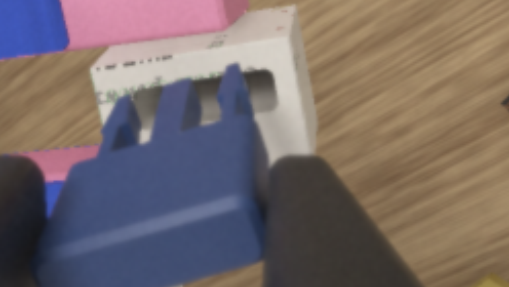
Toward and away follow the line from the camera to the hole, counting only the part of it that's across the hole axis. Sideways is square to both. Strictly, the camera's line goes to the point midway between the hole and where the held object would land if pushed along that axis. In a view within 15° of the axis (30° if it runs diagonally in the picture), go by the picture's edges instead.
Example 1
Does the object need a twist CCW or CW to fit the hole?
It needs a 7° twist CW.

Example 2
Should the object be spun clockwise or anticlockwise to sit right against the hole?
clockwise

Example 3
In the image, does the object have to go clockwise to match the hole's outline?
Yes.

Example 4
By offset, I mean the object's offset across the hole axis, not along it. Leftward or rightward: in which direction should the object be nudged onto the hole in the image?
Rightward

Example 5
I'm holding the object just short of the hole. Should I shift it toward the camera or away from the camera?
I should shift it away from the camera.

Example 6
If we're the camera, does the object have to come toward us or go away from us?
away from us

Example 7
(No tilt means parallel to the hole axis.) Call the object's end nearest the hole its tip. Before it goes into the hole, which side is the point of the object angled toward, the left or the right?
It's angled toward the left.

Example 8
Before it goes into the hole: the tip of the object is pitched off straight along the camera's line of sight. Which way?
Toward the lens

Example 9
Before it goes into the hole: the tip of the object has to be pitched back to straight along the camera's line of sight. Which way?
Away from the lens

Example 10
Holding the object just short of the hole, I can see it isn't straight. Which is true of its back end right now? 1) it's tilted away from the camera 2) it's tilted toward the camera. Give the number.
1

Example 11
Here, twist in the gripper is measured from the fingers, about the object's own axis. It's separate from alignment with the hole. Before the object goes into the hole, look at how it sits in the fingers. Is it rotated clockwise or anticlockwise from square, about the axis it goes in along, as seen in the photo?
It's rotated anticlockwise from square.

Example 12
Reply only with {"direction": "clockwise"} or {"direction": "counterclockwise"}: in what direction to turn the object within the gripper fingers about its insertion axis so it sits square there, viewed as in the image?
{"direction": "clockwise"}
